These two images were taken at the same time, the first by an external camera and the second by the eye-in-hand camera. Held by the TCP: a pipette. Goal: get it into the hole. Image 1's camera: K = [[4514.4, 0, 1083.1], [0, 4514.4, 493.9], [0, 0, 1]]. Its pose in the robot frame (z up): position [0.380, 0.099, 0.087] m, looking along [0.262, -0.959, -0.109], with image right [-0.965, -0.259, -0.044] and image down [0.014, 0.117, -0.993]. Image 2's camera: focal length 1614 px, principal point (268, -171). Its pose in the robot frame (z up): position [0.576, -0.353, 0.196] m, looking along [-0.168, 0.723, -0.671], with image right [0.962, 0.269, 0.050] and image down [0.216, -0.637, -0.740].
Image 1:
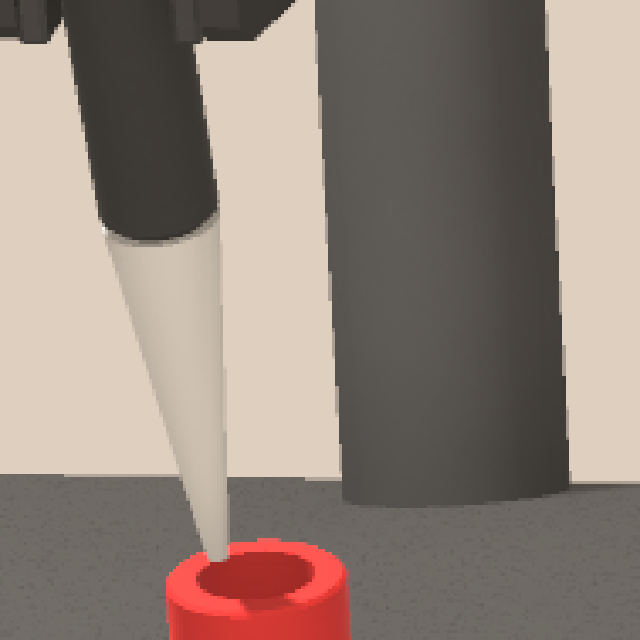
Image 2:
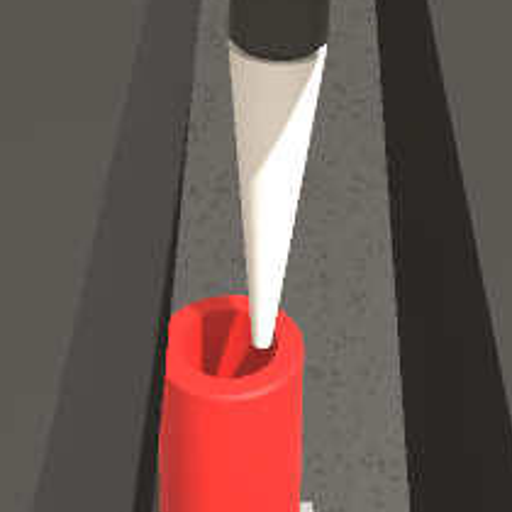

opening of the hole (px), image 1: (256, 575)
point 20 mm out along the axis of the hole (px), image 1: (239, 365)
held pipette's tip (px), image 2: (261, 342)
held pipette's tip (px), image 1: (218, 556)

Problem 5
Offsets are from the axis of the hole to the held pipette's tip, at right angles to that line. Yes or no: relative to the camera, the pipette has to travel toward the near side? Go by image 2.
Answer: No

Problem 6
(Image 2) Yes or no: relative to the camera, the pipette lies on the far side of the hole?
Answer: No

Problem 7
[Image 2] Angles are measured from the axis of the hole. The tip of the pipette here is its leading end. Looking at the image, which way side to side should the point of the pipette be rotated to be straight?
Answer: Right

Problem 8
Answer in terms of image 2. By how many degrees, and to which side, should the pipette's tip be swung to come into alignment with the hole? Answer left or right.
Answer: 2.4 degrees, right
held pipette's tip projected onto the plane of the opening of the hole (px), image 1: (219, 569)
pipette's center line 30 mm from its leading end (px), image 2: (275, 83)
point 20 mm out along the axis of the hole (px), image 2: (228, 191)
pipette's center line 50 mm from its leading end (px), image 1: (132, 51)
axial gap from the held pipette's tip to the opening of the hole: 1.3 mm
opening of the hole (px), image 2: (229, 343)
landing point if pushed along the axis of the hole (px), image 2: (261, 352)

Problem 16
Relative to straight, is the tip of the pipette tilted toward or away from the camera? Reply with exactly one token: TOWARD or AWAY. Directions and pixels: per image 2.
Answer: TOWARD

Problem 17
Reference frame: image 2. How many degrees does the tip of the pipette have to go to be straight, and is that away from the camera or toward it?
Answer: 9.1°, away from the camera
